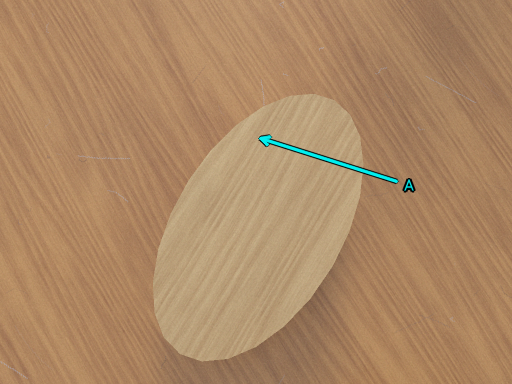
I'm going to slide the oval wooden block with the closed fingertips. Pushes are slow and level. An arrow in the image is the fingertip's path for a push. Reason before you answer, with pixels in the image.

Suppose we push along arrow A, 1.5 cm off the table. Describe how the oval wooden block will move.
Center of mass: (259, 230)
Path: (396, 181) to (260, 138)
Looking along the push, its line passes 3.5 cm right of the center of mass.
Pushing on the right turns it counterclockwise.
Answer: It slides, and turns counterclockwise by about 40° (seen from above).
